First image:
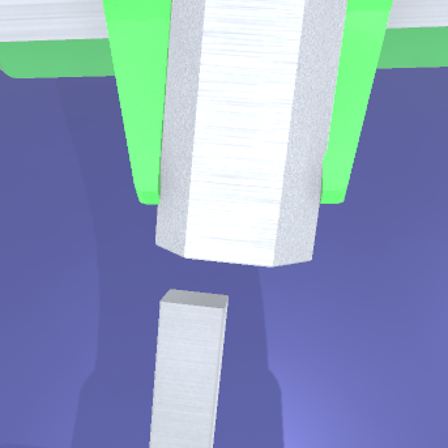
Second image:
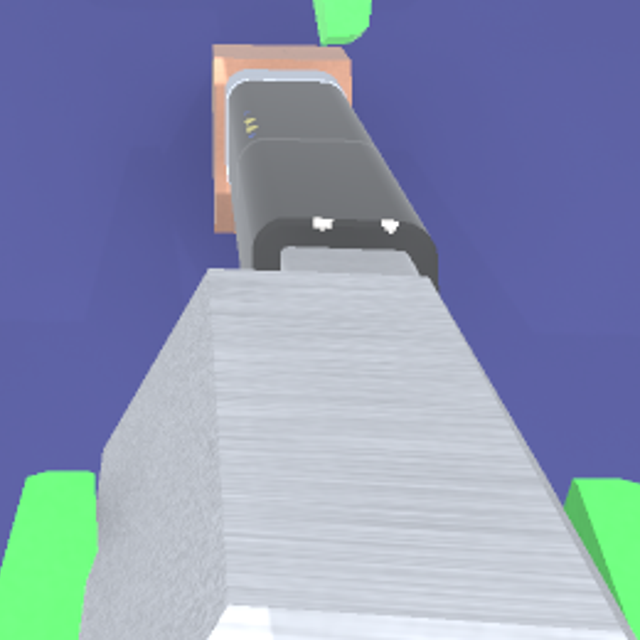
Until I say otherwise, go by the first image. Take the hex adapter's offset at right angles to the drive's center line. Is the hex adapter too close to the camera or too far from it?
Too close
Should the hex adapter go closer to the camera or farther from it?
Farther
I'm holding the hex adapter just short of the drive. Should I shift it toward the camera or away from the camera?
I should shift it away from the camera.
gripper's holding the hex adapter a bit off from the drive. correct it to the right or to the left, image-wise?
to the left
